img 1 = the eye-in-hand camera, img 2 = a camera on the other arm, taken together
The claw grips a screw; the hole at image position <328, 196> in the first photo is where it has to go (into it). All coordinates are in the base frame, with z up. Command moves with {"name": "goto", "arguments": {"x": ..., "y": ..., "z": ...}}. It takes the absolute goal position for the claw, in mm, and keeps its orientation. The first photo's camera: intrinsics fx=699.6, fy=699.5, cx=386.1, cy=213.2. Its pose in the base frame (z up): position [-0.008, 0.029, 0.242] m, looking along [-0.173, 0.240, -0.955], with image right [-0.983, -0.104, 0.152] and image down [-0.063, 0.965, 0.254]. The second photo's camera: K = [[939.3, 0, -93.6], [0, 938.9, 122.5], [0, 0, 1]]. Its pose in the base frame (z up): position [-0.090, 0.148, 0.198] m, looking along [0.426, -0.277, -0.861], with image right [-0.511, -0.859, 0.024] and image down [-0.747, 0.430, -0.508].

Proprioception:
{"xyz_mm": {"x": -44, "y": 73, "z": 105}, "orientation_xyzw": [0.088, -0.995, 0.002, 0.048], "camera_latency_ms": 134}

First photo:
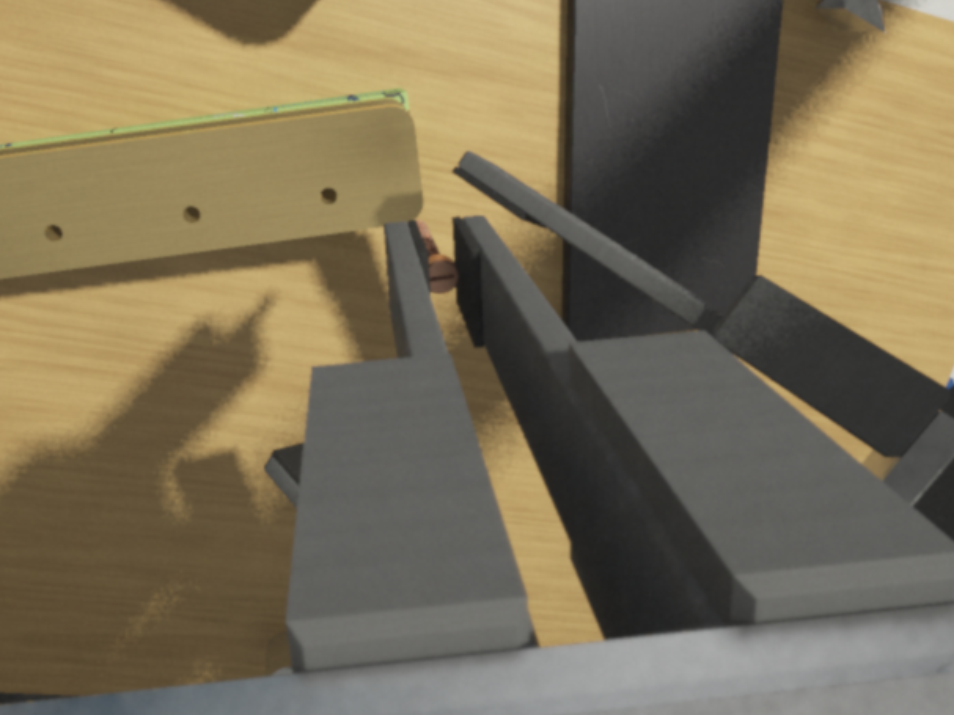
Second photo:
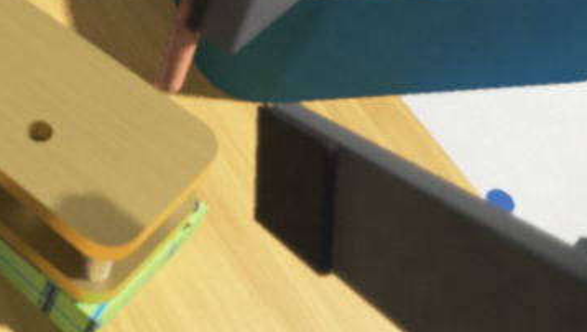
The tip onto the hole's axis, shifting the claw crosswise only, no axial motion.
{"name": "goto", "arguments": {"x": -21, "y": 77, "z": 103}}
